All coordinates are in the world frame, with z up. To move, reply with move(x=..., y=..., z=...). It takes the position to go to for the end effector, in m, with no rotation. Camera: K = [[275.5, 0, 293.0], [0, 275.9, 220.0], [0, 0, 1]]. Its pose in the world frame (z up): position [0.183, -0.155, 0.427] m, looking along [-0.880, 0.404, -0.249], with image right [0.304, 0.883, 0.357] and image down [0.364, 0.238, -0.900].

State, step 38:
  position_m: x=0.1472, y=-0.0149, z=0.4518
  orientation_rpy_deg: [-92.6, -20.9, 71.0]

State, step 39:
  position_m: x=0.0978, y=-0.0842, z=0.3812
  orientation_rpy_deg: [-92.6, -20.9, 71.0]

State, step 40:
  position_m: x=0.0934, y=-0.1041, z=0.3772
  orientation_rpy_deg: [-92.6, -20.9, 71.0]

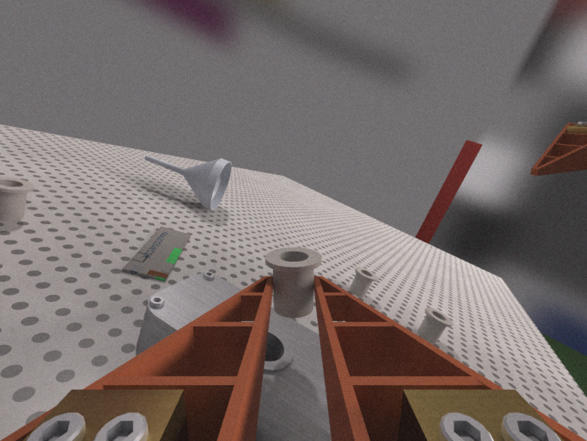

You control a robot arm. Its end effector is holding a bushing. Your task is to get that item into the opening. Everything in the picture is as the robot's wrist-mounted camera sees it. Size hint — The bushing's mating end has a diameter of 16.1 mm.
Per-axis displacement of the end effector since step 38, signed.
x=-0.0538, y=-0.0892, z=-0.0746
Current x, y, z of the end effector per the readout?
x=0.0934, y=-0.1041, z=0.3772
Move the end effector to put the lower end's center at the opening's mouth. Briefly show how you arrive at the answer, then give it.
Now at x=0.0934, y=-0.1041, z=0.3772
Move by x=-0.0016, y=-0.0044, z=-0.0213
x: 0.0934 - 0.0016 = 0.0918
y: -0.1041 - 0.0044 = -0.1085
z: 0.3772 - 0.0213 = 0.3559
=> move(x=0.0918, y=-0.1085, z=0.3559)
